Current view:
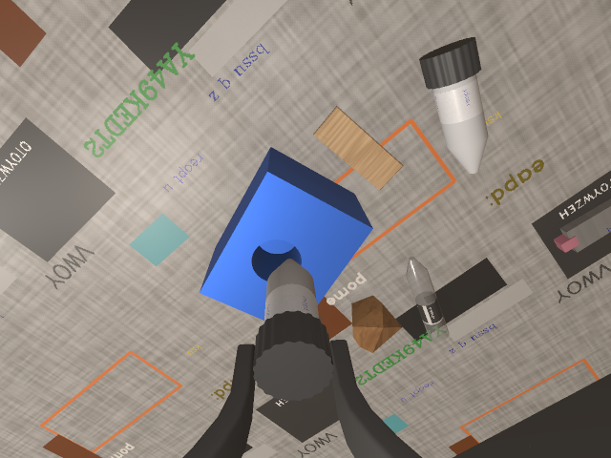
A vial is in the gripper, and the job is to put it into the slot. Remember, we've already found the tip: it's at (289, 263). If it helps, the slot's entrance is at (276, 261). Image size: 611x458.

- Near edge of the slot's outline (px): (276, 239)
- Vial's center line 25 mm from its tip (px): (290, 297)
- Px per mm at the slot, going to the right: 2.2
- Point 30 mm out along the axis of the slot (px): (275, 303)
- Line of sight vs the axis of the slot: 31°
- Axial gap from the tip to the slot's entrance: 3 mm
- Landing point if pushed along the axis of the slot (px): (289, 260)
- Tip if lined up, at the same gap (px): (276, 265)

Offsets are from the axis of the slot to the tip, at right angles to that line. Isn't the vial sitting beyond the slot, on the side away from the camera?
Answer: No

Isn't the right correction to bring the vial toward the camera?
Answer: No
